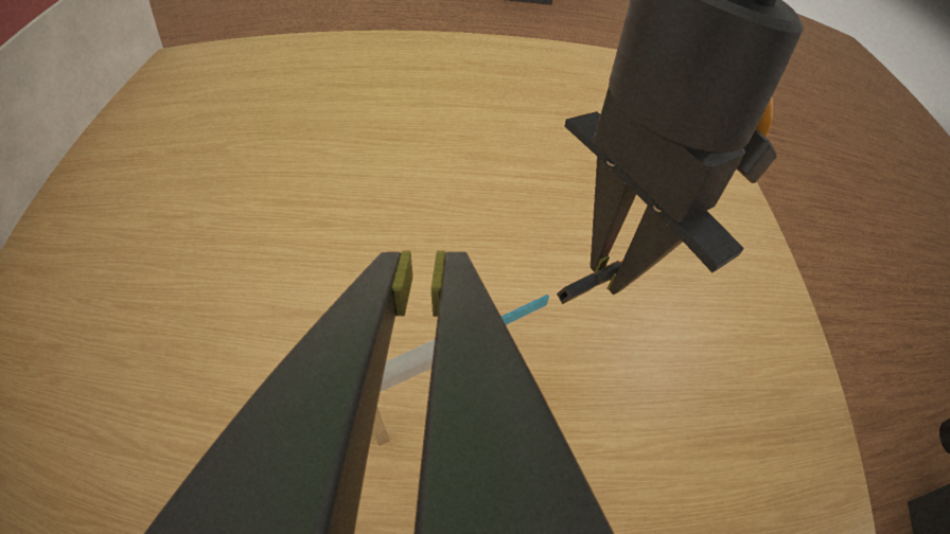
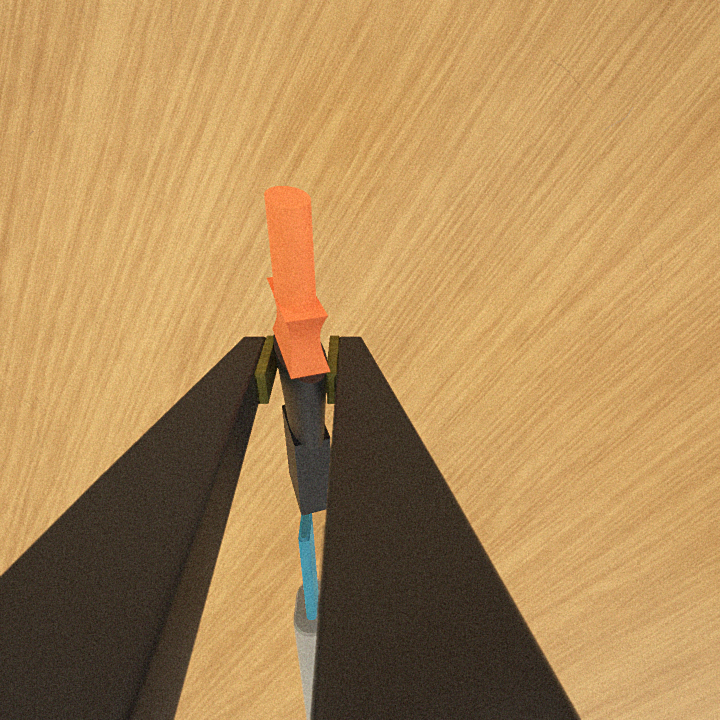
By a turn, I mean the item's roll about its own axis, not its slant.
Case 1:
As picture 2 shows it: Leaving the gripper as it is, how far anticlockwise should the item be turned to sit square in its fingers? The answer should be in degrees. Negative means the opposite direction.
-18.5

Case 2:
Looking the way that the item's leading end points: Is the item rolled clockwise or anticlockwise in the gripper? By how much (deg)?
18.5 deg anticlockwise

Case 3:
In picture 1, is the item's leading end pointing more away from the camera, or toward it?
Toward
